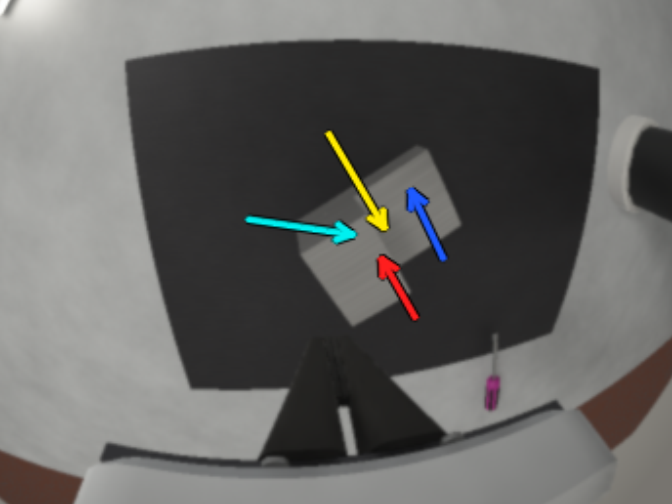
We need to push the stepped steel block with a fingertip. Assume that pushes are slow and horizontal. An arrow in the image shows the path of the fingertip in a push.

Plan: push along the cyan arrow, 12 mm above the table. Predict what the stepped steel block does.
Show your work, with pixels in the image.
The push goes from (248, 219) to (352, 234).
In the image, it goes mostly right.
The center of mass is at (370, 240). Projected to the push's height, it's at (367, 236).
The push's line passes through the center of mass.
Pushing right, through the center of mass, slides it with almost no turn.
Answer: It slides along with almost no turn.
